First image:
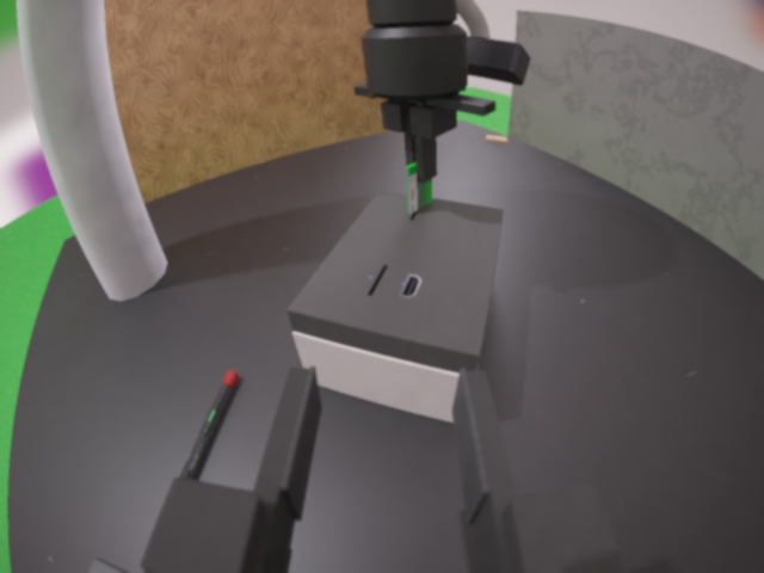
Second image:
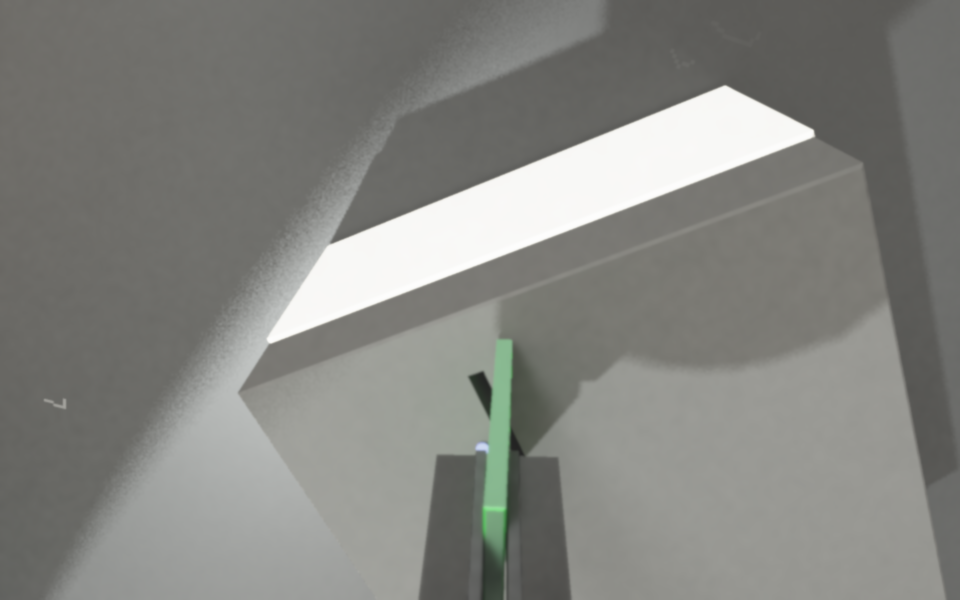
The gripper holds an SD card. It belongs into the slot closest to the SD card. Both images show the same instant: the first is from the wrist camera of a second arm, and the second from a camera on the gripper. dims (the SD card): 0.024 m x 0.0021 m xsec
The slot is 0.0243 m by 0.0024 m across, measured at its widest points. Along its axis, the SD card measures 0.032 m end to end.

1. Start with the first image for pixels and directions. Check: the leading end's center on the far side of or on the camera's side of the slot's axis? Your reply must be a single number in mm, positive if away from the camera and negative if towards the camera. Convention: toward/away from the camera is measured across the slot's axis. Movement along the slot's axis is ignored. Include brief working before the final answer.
The first image: leading end at (420, 207), slot at (416, 210)
The second image: leading end at (503, 411), slot at (508, 439)
Let g be the gap along the axis, d the offset away from the first image's camera, and s the offset to the right in the first image
s ≈ 2.4 mm
In the first image it looks 2.5 mm out along the axis: 0.88 g + 0.48 d = 2.5
In the second image it looks -3.8 mm out along the axis: 0.6 g - 0.65 d - 0.47 s = -3.8
Solving: g = 0.4 mm, d = 4.5 mm
Answer: +4.5
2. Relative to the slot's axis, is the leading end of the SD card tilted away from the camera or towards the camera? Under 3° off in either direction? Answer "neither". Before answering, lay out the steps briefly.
Leading end at (420, 207)
10 mm back along its center line: (420, 193)
If it were straight, that would be at (420, 193)
The difference has a component of 0.0 px away from the camera
At about 0.68 px/mm, that's 0.0 / 0.68 = 0.0 mm
Its back end leans asin(0.0 / 10) = 0° that way
Answer: neither
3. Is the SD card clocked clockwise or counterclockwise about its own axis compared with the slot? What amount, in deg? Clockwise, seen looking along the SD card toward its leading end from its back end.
23° clockwise
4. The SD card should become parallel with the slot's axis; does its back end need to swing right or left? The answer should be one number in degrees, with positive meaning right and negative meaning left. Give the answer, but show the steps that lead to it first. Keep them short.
Leading end at (420, 207)
10 mm back along its center line: (420, 193)
If it were straight, that would be at (420, 193)
The difference has a component of 0.5 px left
At about 1.57 px/mm, that's 0.5 / 1.57 = 0.3 mm
Its back end leans asin(0.3 / 10) = 2° that way, so its leading end points right
Answer: +2
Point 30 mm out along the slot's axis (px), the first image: (417, 167)
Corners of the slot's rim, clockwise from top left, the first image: (419, 202), (422, 202), (413, 220), (409, 219)
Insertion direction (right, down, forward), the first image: [0.04, 0.76, 0.65]
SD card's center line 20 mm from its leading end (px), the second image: (497, 512)
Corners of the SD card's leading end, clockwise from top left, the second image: (496, 338), (512, 339), (508, 477), (494, 476)
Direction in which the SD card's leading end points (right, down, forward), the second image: [0.05, -0.43, 0.90]
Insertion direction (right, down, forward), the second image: [0.03, -0.42, 0.91]
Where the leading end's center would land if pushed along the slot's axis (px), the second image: (503, 410)
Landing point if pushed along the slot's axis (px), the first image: (420, 207)
